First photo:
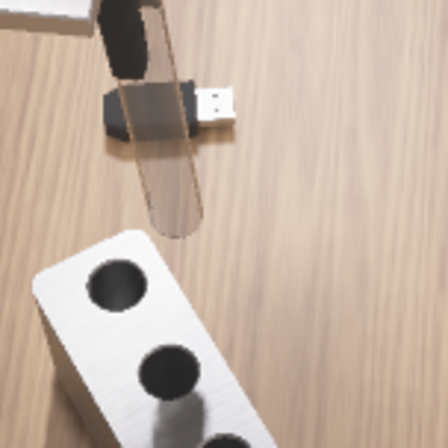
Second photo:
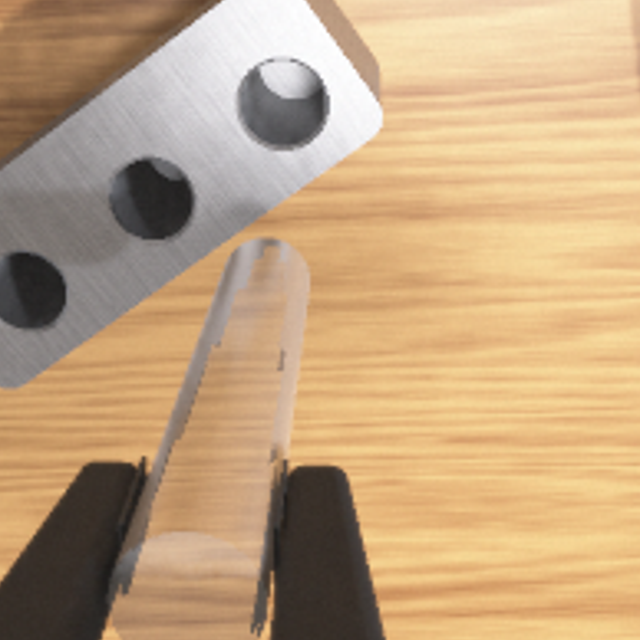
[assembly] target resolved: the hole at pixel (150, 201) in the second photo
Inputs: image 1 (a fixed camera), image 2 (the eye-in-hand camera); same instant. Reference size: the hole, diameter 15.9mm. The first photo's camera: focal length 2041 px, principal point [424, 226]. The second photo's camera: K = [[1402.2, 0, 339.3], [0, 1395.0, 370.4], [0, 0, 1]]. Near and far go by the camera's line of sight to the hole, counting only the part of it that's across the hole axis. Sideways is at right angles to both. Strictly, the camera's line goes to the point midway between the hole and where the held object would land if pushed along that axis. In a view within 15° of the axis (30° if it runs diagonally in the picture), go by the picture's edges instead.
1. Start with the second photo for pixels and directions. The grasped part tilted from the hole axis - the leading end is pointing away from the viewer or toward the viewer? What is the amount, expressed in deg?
2° away

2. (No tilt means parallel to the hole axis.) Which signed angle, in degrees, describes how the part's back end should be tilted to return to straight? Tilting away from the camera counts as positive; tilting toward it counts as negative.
+2°

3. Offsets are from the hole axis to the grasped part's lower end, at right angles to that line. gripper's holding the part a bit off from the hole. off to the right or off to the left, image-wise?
to the right
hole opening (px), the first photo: [169, 371]
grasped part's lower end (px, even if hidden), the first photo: [177, 216]
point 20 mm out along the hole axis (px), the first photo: [163, 339]
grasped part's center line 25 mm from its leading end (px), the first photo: [166, 167]
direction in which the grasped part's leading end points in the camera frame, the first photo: [0.00, 0.50, 0.87]
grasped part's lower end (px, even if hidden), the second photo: [266, 278]
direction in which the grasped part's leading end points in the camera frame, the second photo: [0.02, -0.33, 0.94]
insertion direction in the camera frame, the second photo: [0.02, -0.37, 0.93]
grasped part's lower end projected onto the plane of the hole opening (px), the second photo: [281, 210]
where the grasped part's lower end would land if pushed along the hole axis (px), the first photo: [187, 293]

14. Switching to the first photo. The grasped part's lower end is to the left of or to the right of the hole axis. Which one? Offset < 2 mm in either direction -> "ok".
right

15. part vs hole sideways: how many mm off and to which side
8.5 mm, right
